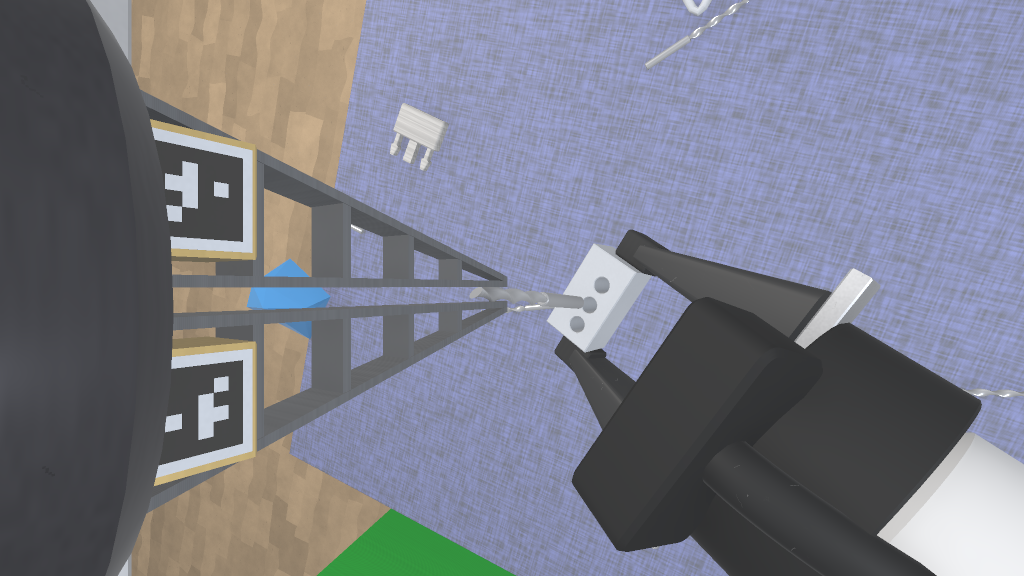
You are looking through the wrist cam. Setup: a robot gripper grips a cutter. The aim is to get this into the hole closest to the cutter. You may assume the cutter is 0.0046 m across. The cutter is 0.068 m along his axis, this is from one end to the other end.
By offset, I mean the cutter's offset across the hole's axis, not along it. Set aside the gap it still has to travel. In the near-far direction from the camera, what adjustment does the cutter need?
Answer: Move it nearer the camera.

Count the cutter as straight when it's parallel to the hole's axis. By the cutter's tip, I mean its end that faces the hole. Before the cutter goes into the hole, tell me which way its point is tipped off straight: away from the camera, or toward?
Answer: Away

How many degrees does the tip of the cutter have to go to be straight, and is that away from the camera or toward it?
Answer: 3°, toward the camera

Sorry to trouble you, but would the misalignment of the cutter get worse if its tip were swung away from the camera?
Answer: Yes

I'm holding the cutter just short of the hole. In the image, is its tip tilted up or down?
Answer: Down

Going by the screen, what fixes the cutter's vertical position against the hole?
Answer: Bring it lower
